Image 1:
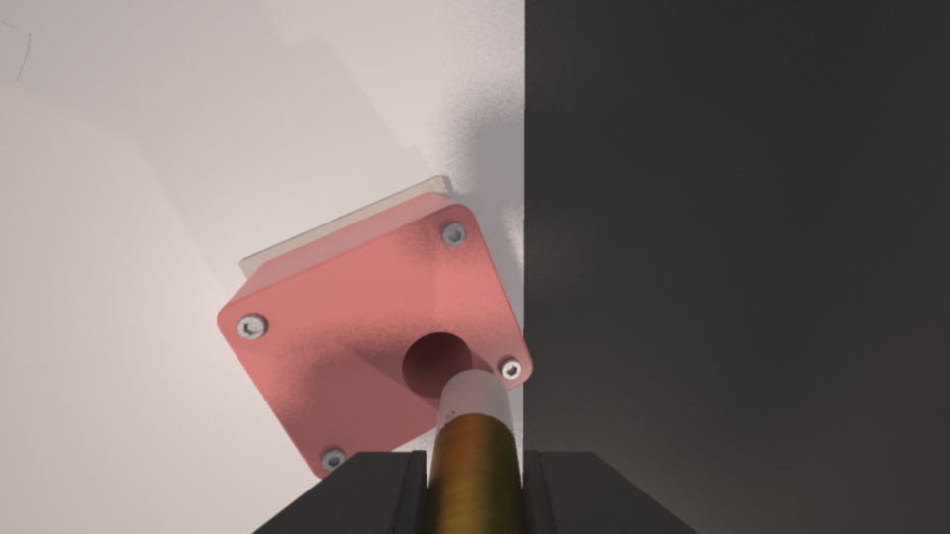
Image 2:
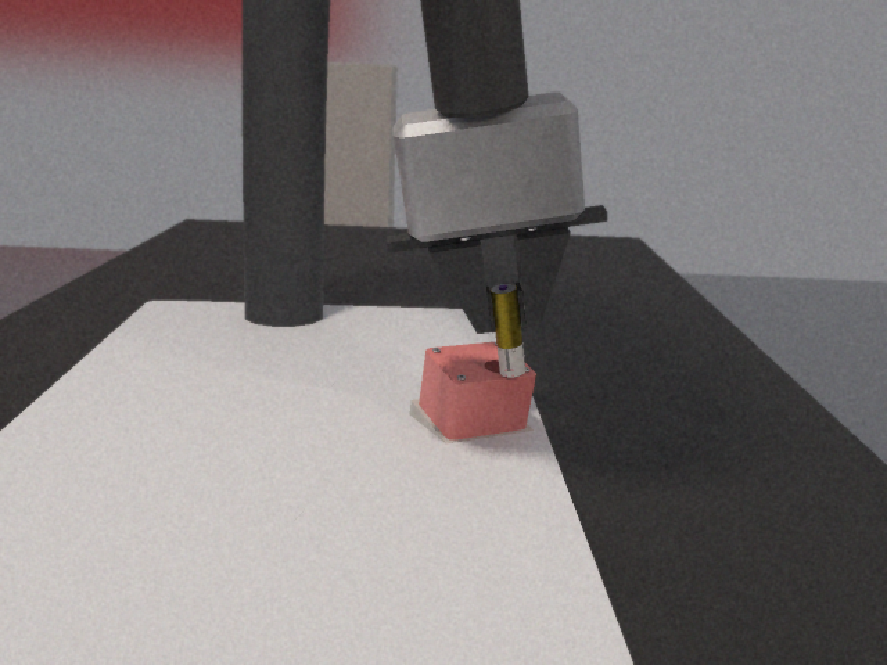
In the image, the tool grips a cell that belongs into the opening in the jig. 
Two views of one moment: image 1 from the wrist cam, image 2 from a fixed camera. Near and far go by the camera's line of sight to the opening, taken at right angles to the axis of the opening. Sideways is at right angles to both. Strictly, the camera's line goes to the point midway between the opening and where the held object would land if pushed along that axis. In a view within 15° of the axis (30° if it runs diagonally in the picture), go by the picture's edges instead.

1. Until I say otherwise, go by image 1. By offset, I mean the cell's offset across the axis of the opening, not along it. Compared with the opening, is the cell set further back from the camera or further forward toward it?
Further back
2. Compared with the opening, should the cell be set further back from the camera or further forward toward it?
Further forward
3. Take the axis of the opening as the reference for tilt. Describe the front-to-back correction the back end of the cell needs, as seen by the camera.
Leaning away from the camera
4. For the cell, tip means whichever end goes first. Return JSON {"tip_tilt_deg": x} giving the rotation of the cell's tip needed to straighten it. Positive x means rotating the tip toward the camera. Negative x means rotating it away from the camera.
{"tip_tilt_deg": 7}
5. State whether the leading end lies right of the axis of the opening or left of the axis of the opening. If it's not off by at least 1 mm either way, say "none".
Right
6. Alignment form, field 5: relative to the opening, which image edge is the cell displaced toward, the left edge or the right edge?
Right edge
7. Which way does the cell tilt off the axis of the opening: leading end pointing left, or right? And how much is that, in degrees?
Right, 13°
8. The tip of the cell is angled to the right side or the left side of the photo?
It is angled to the right side.
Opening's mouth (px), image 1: [437, 365]
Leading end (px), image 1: [475, 399]
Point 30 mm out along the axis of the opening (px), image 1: [474, 457]
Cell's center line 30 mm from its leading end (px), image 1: [475, 503]
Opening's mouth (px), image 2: [497, 366]
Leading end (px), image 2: [512, 371]
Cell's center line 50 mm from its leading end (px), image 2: [503, 288]
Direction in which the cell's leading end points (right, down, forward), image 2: [0.13, 0.90, 0.41]
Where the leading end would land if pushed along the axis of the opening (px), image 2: [512, 374]
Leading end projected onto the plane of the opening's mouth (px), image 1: [472, 395]
